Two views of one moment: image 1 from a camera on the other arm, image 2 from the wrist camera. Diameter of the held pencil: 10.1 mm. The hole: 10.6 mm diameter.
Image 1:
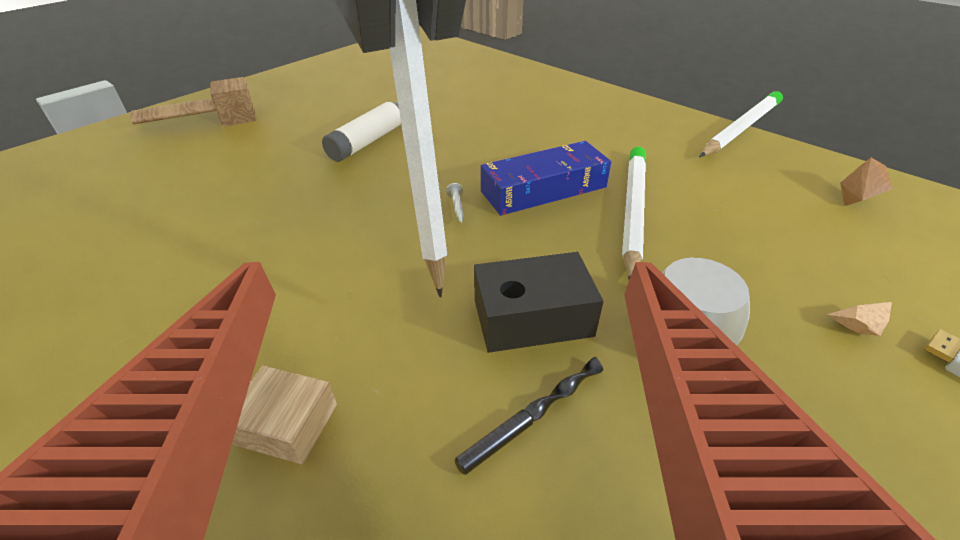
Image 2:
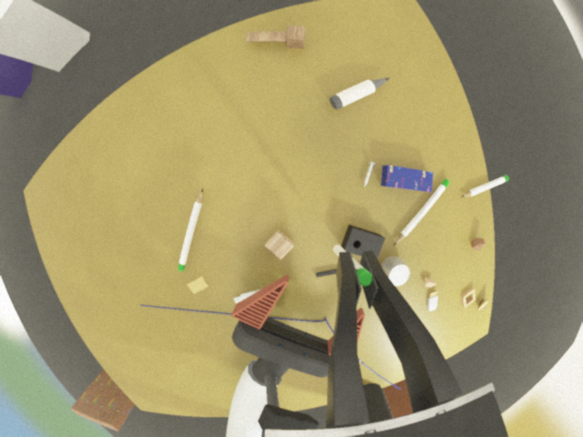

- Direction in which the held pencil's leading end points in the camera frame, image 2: [0.01, -0.06, 1.00]
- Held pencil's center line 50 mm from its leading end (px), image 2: [342, 254]

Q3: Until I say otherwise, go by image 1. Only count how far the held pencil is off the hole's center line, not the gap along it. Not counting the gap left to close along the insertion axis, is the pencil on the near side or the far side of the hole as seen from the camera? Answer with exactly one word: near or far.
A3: near

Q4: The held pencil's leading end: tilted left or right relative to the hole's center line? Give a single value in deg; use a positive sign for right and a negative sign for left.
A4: 3
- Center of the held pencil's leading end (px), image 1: [440, 296]
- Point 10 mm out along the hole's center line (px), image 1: [513, 271]
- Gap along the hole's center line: 9.0 mm

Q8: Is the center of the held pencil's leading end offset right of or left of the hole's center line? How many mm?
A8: Left, 28.8 mm

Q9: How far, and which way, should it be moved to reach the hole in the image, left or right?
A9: 28.8 mm right
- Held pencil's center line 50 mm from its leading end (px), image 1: [423, 177]

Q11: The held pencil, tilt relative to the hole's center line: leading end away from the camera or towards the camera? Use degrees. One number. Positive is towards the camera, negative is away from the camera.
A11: 6
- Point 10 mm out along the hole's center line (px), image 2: [359, 246]
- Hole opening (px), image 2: [357, 244]
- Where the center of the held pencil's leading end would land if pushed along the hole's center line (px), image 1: [441, 312]
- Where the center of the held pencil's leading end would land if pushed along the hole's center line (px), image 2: [332, 243]
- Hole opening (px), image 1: [512, 289]
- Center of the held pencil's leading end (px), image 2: [334, 245]

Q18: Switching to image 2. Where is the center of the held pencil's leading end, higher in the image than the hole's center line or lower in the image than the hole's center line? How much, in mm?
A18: Higher, 1.6 mm

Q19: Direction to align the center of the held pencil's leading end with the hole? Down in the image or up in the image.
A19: Down
